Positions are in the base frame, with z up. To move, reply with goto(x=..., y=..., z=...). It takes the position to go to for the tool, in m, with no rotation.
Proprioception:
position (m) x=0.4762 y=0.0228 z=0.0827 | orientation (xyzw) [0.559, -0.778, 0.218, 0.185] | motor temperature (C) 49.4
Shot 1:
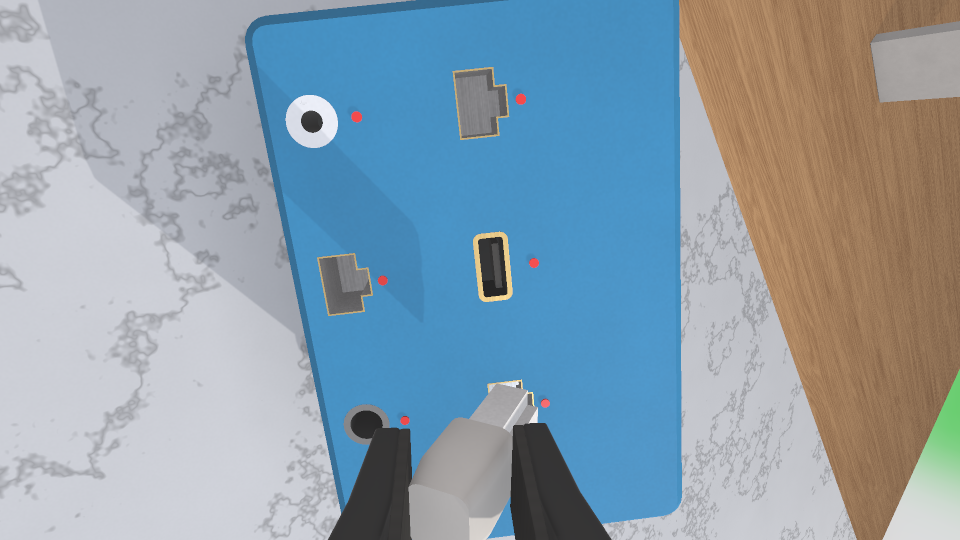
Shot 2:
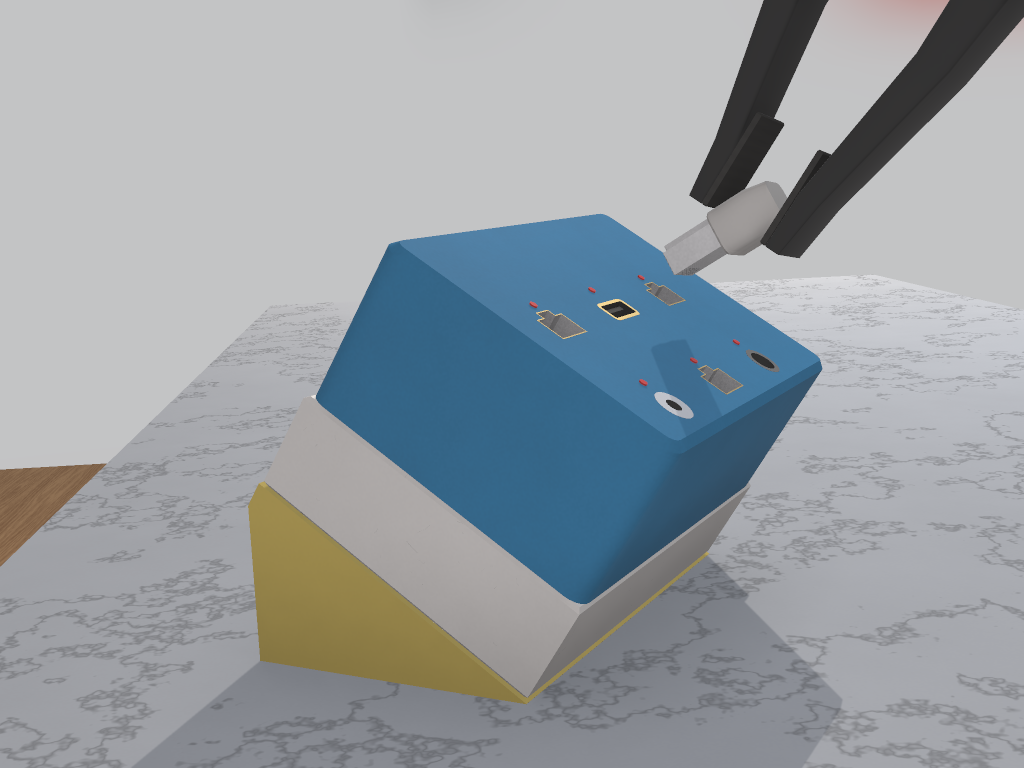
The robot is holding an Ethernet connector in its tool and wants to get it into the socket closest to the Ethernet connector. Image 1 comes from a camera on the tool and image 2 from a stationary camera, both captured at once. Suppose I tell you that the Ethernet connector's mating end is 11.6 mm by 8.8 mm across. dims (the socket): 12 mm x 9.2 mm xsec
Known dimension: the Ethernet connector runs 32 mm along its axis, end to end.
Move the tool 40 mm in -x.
goto(x=0.4362, y=0.0228, z=0.0827)
